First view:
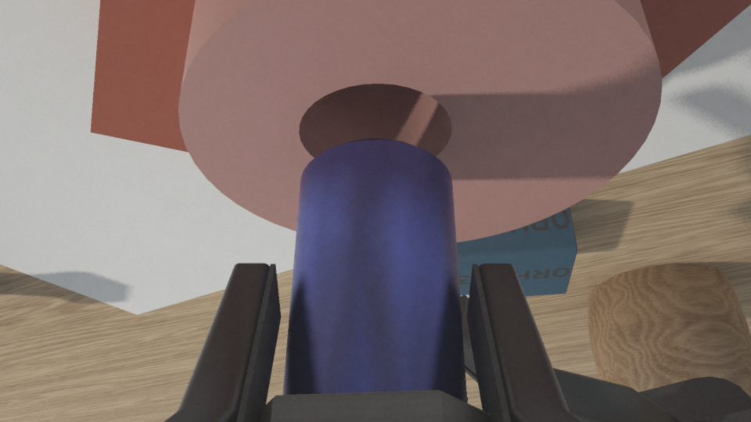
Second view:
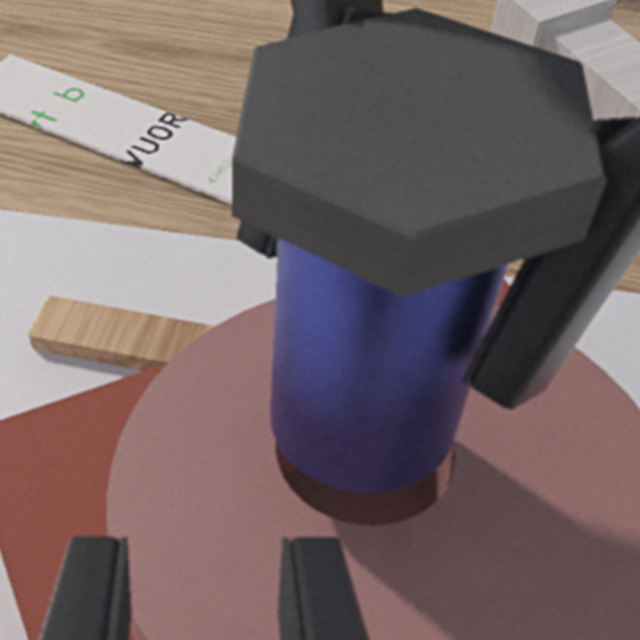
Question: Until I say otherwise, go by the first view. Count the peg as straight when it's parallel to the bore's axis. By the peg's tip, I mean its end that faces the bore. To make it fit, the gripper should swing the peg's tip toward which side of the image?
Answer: Left

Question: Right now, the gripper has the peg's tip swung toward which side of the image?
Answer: Right

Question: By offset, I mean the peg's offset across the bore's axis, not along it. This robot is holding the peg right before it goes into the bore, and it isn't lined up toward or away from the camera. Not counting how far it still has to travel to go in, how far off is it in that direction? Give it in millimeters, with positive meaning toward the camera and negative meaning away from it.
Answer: -2.3 mm

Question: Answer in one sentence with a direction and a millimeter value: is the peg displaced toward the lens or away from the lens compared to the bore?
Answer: It is displaced 2.3 mm away from the lens.

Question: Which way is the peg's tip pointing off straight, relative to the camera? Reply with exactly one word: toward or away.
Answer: away

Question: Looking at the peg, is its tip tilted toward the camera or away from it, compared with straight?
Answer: away
